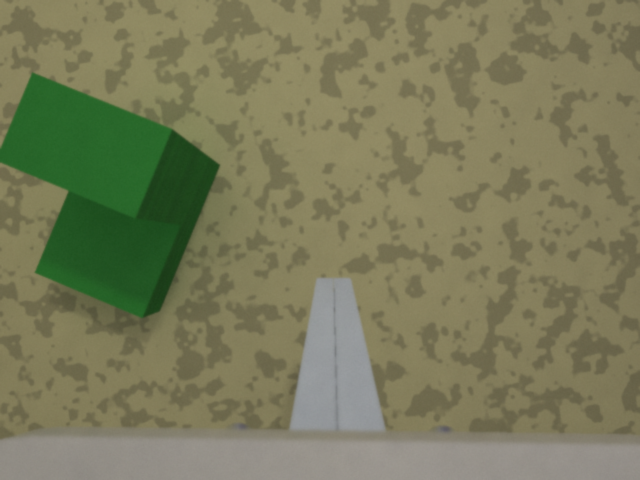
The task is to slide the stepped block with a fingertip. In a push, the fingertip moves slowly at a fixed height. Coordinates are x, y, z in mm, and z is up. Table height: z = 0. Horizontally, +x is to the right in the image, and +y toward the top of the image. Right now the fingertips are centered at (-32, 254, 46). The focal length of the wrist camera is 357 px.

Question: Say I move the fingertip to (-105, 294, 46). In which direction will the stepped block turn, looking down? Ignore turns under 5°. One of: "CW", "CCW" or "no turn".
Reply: CCW

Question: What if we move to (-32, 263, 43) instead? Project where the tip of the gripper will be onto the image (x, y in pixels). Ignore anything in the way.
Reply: (333, 258)
